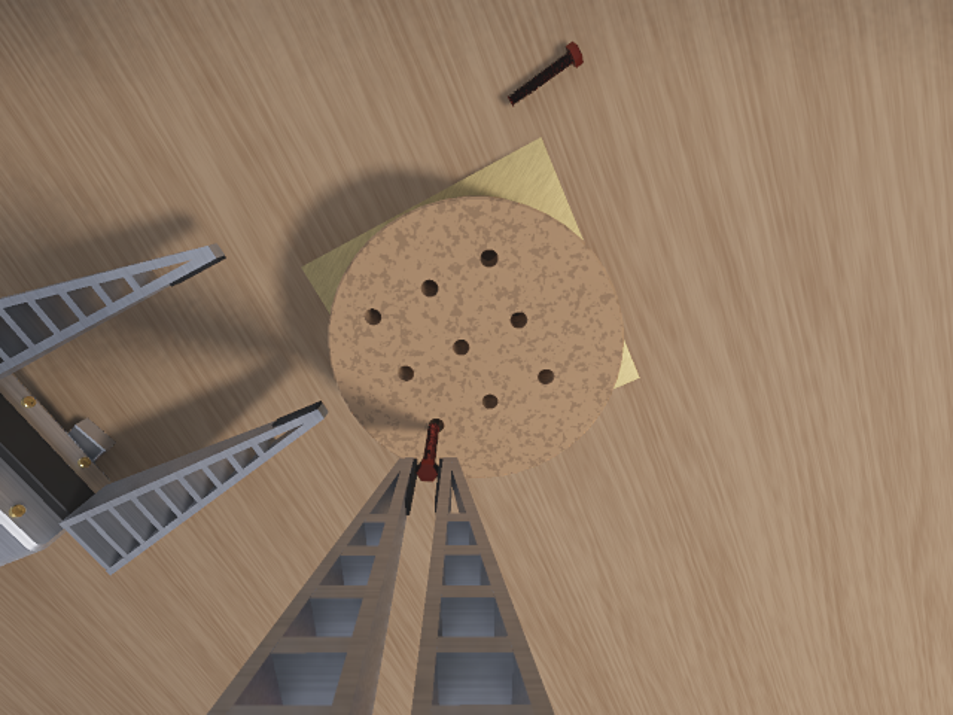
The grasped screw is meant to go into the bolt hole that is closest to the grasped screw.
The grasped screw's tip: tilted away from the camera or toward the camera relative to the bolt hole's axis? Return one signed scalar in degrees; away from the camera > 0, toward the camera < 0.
-4

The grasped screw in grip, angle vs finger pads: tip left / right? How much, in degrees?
0 degrees
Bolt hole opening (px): (436, 425)
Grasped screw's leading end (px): (433, 428)
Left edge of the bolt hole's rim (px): (428, 423)
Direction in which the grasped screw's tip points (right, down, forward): [0.01, -0.40, 0.92]
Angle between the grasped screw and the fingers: 3 degrees
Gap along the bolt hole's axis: 0 mm
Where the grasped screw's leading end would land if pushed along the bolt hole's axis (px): (433, 427)
